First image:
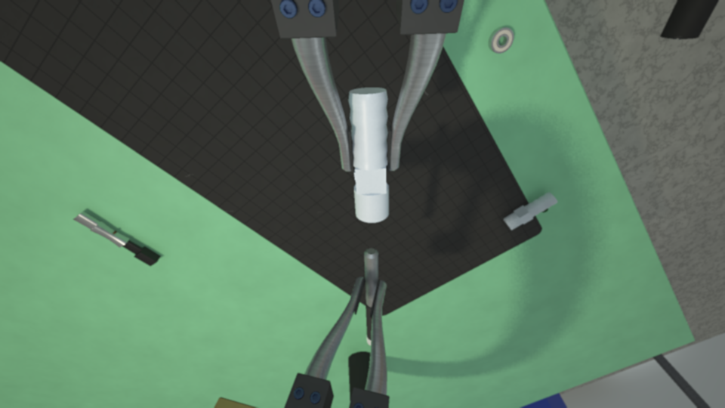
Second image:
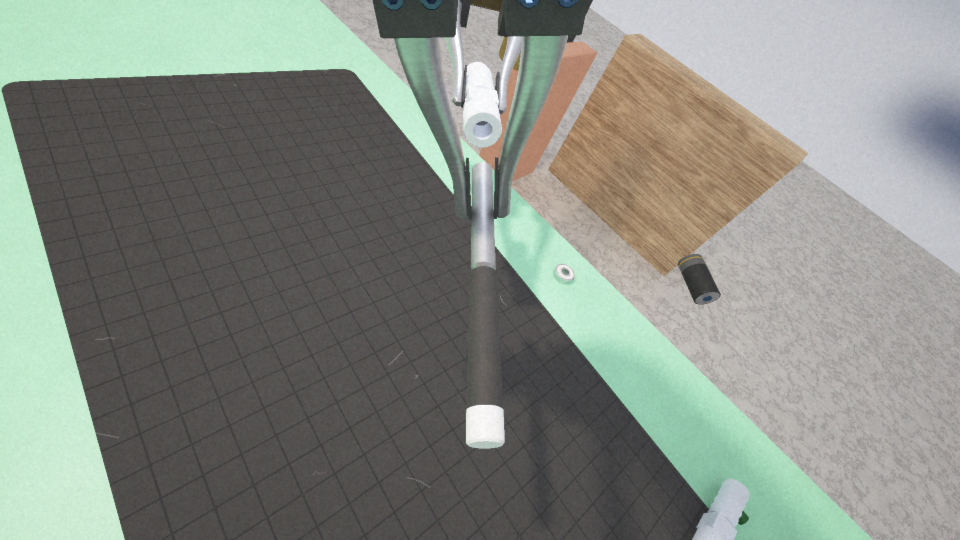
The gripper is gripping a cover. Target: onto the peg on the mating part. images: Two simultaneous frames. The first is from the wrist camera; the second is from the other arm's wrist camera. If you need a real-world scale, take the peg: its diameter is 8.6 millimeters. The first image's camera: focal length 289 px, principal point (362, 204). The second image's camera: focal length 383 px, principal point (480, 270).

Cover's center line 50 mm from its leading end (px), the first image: (368, 122)
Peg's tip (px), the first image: (371, 251)
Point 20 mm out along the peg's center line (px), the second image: (481, 138)
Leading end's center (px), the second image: (482, 130)
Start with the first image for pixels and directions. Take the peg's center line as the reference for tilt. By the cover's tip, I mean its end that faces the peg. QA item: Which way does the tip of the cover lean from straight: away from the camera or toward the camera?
The tip leans 7° toward the camera.
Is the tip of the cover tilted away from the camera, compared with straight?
No
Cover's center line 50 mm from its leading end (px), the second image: (478, 86)
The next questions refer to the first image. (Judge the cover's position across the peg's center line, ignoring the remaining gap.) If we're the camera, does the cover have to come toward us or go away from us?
toward us
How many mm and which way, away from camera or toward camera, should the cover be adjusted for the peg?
1.6 mm toward the camera.
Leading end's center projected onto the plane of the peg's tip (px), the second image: (483, 170)
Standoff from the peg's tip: 28.7 mm
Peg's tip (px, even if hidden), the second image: (482, 167)
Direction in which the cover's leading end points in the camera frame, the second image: [0.05, 0.74, -0.67]
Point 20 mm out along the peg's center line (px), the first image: (370, 227)
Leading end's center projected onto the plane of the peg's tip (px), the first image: (372, 249)
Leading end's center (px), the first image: (372, 213)
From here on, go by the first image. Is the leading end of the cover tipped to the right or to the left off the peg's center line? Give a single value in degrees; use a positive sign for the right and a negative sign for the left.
1
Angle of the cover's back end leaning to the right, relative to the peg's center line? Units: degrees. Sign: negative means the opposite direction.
-1
